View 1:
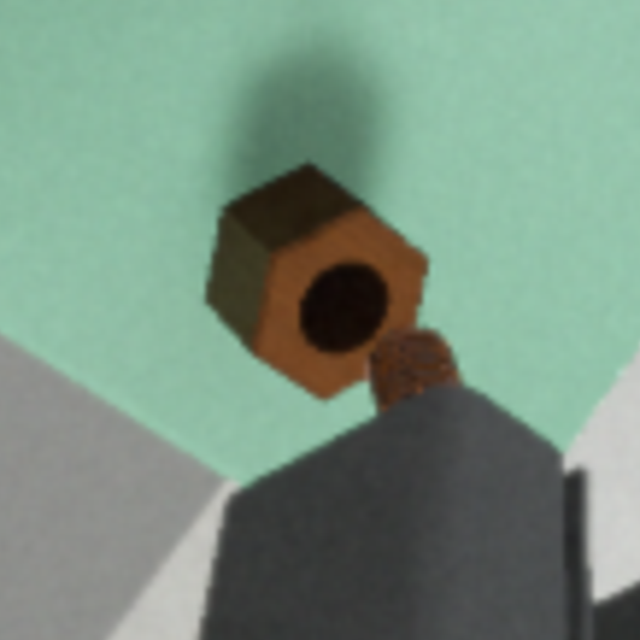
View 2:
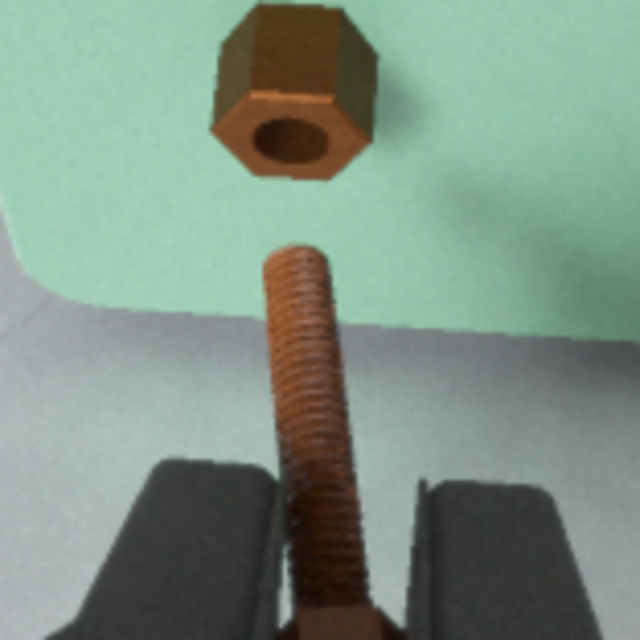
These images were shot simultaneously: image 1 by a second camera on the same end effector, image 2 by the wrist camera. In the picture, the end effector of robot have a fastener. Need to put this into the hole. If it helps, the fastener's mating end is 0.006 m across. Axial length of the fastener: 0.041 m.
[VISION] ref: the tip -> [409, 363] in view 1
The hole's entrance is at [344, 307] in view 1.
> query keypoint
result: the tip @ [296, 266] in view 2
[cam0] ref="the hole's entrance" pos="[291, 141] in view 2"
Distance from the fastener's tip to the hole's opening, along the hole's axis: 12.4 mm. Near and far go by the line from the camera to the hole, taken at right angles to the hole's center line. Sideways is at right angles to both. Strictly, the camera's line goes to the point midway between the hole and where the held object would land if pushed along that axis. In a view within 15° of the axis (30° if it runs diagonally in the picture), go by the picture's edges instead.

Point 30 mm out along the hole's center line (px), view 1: [544, 502]
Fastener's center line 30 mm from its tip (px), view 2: [327, 561]
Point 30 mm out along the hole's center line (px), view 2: [263, 452]
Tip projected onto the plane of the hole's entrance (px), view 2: [306, 146]
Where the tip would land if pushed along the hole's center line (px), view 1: [335, 292]

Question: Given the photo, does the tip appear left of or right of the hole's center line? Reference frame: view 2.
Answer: Right

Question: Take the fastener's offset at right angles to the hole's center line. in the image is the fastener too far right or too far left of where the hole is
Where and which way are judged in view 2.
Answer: too far right

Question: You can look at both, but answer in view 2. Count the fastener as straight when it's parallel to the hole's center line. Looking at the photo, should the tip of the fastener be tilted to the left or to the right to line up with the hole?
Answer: To the right.

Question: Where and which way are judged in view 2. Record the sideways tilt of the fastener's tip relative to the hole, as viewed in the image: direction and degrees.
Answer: Left, 8°

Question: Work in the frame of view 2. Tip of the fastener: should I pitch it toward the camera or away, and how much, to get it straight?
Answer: Toward, 14°

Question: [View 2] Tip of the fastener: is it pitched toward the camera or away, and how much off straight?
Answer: Away, 14°
